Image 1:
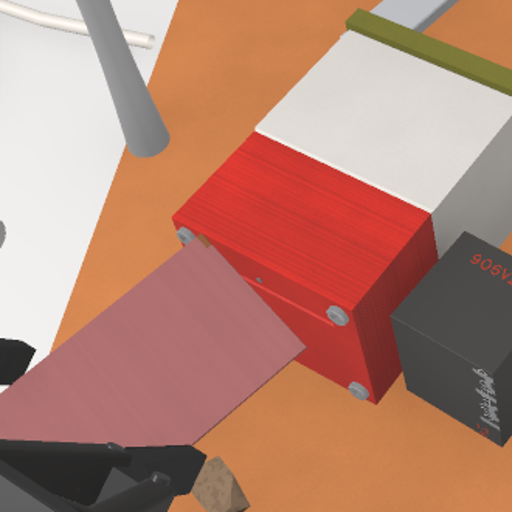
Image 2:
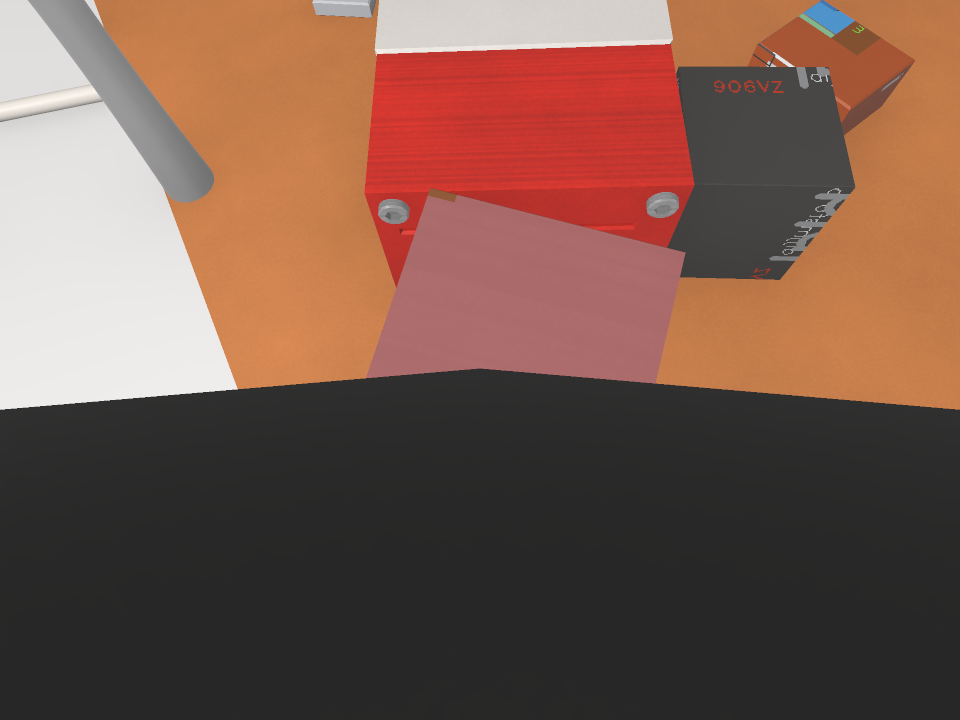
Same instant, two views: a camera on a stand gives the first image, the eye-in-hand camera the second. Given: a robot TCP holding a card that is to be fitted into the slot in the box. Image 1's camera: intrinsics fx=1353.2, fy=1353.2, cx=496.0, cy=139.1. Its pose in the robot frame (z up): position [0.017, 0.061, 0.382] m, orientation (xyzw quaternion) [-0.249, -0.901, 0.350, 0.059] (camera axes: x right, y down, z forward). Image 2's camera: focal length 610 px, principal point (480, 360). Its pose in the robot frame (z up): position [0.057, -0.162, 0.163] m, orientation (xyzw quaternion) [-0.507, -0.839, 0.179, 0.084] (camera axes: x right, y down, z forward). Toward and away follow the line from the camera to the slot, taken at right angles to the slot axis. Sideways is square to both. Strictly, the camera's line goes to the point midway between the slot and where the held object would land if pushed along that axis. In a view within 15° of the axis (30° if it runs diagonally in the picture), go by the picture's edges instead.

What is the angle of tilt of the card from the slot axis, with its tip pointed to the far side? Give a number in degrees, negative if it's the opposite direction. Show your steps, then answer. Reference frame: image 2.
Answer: If it were straight, the card would be seen about 55° from end-on
It's seen about 63° from end-on
Its back end leans 63 - 55 = 8° to the far side, so its tip points to the near side
Answer: -8

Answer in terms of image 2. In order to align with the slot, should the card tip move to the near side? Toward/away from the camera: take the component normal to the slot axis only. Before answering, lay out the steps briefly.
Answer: Image 2: tip at (555, 220), slot at (516, 228)
Image 1: tip at (252, 288), slot at (262, 287)
Let g be the gap along the axis, d the offset away from image 2's camera, and s the offset to the right in image 2
s ≈ 8.5 mm
In image 2 it looks -1.5 mm out along the axis: 0.82 g + 0.57 d - 0.02 s = -1.5
In image 1 it looks -1.9 mm across the axis (right is positive): 0.59 d + 0.81 s = -1.9
Solving: g = 8.7 mm, d = -14.9 mm
Answer: no

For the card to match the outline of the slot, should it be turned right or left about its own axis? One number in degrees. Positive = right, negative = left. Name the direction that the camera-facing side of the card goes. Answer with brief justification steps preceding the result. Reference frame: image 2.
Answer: Across its tip, its midline runs from (437, 190) to (678, 251)
Matched to the slot, that would run from (437, 192) to (679, 249)
So it's rolled about 2° right
Answer: -2

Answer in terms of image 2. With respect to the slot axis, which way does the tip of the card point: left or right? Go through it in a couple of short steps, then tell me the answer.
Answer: Tip at (555, 220)
30 mm back along its center line: (516, 355)
If it were straight, that would be at (563, 353)
The difference has a component of 46.3 px left
At about 5.25 px/mm, that's 46.3 / 5.25 = 8.8 mm
Its back end leans asin(8.8 / 30) = 17° that way, so its tip points right
Answer: right
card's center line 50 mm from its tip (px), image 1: (115, 401)
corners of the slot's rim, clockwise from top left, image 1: (198, 252), (328, 321), (329, 323), (199, 255)
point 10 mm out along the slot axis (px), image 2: (518, 265)
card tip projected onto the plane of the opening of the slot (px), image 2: (553, 185)
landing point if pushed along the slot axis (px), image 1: (271, 267)

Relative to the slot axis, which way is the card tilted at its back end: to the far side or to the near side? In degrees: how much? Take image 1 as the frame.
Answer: far side, 16°

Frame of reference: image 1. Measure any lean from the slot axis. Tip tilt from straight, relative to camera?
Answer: 16° toward the camera.
